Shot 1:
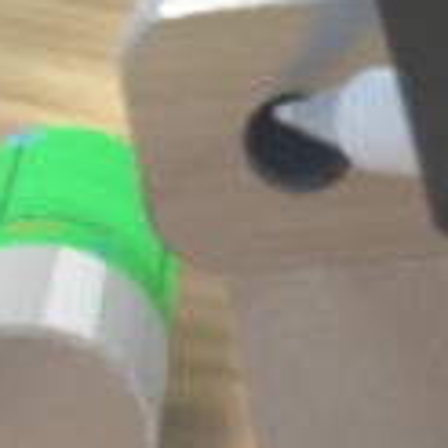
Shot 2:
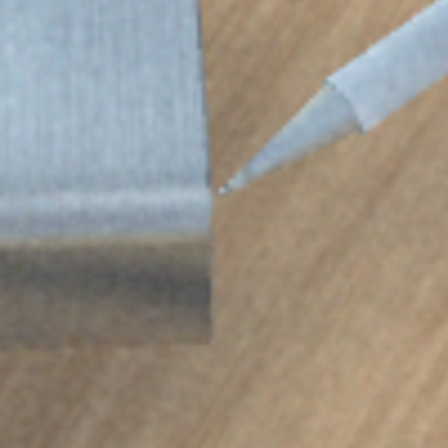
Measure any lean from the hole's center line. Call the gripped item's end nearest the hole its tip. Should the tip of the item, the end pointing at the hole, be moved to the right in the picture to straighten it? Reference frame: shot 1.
Yes
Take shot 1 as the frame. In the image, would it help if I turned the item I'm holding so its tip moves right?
Yes
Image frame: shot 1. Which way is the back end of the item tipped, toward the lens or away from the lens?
Toward the lens
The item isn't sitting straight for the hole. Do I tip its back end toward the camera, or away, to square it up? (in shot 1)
Away
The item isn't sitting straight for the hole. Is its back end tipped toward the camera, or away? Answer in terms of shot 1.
Toward
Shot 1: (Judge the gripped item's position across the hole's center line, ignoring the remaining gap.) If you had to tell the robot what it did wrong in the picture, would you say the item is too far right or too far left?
I'd say it's too far left.
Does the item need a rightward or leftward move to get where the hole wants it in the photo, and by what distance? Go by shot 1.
Rightward, 1.8 mm
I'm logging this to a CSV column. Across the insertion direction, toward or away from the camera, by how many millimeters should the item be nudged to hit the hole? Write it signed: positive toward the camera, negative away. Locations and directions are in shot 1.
-3.1
